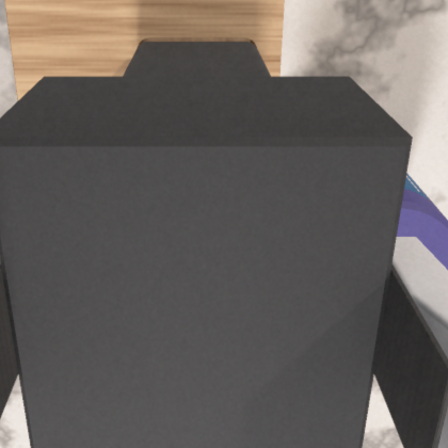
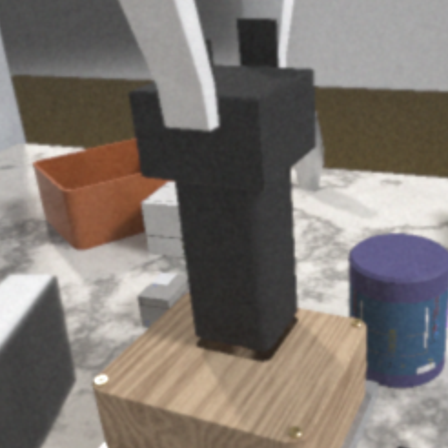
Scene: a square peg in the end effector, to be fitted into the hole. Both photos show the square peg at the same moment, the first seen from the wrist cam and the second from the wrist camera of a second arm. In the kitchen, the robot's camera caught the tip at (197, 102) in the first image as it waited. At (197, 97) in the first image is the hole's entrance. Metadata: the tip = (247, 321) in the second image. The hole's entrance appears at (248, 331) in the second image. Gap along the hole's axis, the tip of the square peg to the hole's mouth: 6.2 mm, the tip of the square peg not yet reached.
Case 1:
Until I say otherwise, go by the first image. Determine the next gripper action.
It's lined up and straight, so push it straight in.
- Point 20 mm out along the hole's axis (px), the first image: (197, 113)
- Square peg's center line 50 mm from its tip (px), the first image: (196, 152)
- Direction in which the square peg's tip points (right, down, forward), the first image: [0.00, -0.41, 0.91]
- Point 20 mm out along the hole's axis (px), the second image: (245, 298)
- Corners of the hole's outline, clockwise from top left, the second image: (231, 303), (301, 317), (268, 363), (192, 346)
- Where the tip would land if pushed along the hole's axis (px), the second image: (248, 331)
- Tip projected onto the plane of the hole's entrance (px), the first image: (197, 97)
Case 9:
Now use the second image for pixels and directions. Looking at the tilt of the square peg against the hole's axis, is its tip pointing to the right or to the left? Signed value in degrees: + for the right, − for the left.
0
